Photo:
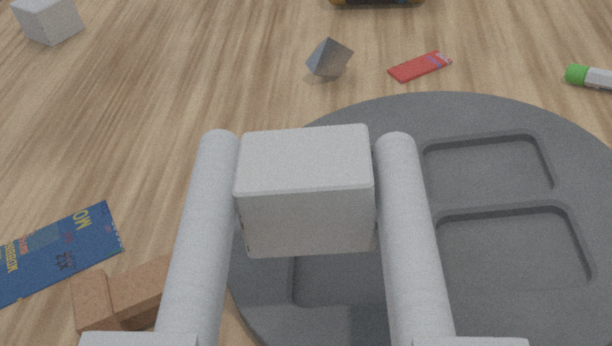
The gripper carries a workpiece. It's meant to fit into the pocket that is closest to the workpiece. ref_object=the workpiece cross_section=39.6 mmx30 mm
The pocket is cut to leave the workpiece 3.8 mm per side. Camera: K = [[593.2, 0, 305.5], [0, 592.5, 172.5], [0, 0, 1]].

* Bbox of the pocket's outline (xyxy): [289, 215, 428, 306]

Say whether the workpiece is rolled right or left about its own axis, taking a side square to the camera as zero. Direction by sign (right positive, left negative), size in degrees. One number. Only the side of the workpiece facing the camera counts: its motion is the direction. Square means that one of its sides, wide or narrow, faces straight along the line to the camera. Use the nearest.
-6
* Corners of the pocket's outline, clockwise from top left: (295, 227), (416, 215), (428, 295), (289, 306)

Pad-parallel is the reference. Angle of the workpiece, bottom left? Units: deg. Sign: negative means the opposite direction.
-7

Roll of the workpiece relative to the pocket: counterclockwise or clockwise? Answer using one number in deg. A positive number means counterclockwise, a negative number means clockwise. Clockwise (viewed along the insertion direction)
1

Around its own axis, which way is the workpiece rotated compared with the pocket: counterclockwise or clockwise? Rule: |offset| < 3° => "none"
none

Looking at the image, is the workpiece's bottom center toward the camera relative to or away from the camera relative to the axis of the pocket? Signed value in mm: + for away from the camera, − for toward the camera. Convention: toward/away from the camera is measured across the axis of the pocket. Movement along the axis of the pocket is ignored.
-6.9

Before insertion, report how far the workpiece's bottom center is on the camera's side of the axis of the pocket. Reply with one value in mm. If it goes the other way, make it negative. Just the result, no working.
6.9
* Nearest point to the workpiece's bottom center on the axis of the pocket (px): (345, 199)
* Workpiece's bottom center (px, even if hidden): (312, 222)
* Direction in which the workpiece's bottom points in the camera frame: [0.10, 0.76, 0.64]
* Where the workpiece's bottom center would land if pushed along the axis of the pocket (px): (326, 280)
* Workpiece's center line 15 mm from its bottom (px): (307, 187)
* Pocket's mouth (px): (356, 258)

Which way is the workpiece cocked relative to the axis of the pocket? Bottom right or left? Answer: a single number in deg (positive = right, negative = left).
-4

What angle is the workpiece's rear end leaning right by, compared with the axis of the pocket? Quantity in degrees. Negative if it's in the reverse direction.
4
